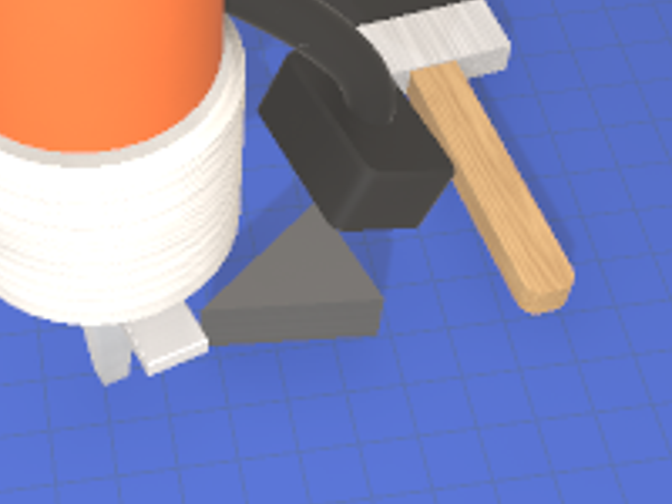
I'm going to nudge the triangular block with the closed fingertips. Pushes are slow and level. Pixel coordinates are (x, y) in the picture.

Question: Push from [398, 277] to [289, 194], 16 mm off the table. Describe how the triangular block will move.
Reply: It slides, and turns counterclockwise by about 15° (seen from above).
